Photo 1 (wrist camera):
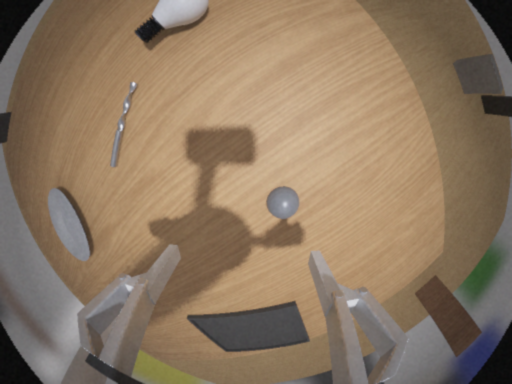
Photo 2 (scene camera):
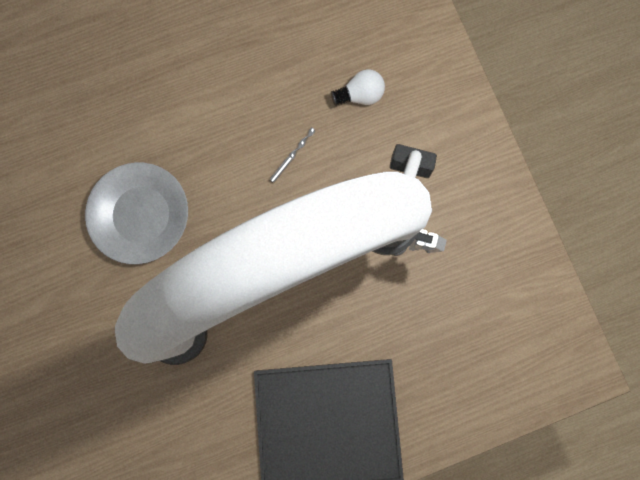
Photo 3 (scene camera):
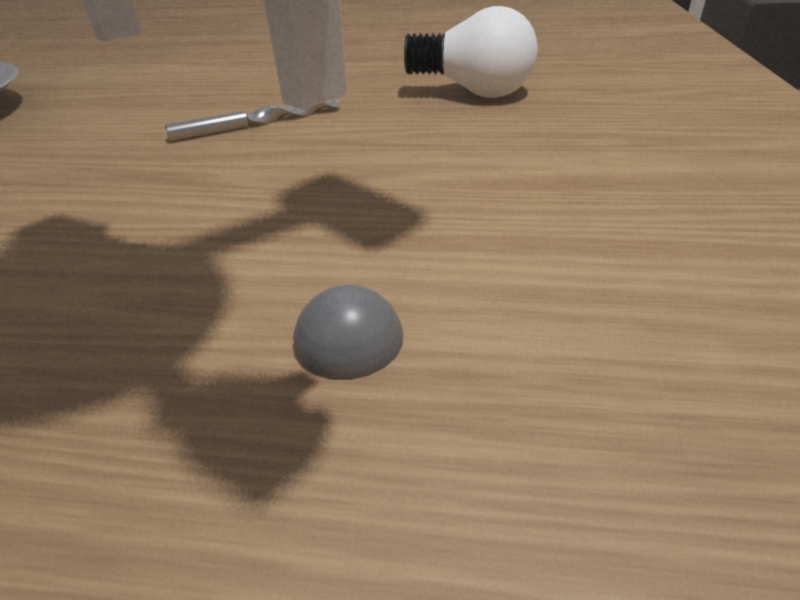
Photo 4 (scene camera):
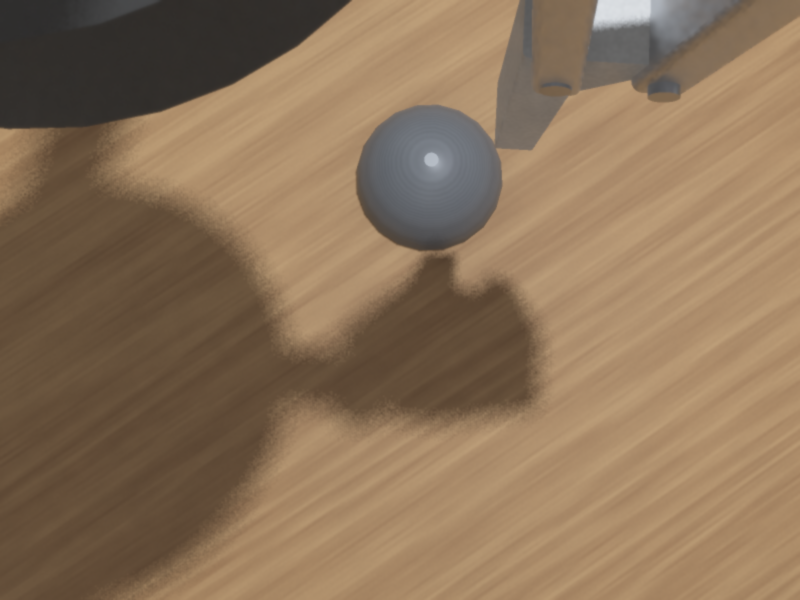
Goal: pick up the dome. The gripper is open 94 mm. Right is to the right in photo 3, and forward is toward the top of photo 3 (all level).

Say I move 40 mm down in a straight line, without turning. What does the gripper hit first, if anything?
Nothing
